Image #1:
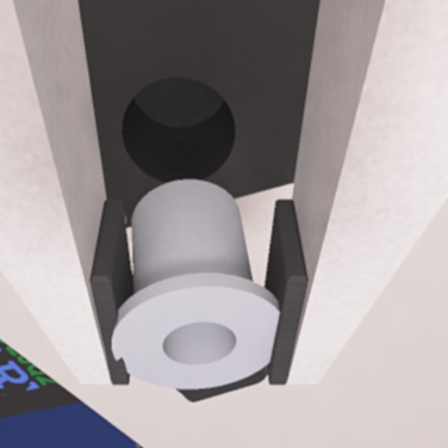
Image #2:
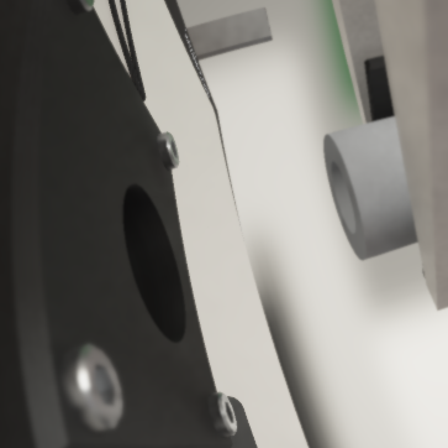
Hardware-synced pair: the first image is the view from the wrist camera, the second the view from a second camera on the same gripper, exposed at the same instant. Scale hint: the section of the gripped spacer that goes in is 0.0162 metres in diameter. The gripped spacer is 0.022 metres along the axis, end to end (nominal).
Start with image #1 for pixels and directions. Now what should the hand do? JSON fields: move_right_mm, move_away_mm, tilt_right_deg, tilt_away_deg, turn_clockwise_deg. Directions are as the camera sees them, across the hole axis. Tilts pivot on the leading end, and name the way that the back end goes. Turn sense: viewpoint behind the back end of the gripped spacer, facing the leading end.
{"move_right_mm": -1.2, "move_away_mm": 0.4, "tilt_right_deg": -4, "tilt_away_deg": -3, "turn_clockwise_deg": 0}
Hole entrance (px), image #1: (178, 135)
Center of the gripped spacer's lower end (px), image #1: (186, 225)
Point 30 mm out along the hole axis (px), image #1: (178, 251)
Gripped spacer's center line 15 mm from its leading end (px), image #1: (195, 303)
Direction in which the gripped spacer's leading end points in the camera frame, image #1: [-0.09, -0.83, 0.55]
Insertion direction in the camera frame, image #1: [-0.02, -0.80, 0.60]
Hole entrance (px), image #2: (156, 262)
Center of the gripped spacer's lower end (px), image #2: (342, 197)
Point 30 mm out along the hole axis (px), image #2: (385, 195)
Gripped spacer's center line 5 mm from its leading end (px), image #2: (380, 186)
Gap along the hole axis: 25 mm
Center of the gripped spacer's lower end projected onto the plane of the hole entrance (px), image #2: (154, 253)
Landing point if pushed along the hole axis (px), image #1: (185, 133)
